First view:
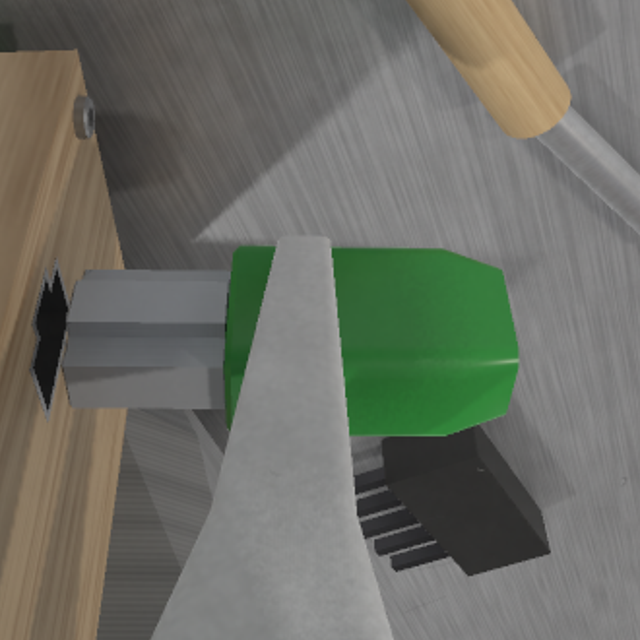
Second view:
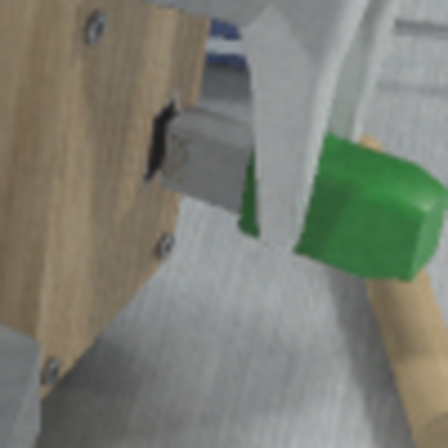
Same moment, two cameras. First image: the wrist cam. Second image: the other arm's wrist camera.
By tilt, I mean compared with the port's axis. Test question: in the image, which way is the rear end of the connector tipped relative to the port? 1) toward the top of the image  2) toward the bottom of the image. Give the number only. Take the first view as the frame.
2
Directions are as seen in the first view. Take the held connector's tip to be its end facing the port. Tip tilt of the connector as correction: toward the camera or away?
As correction, the tip should be tilted 2° away from the camera.
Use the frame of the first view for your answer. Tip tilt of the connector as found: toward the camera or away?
As found, the tip is tilted 2° toward the camera.
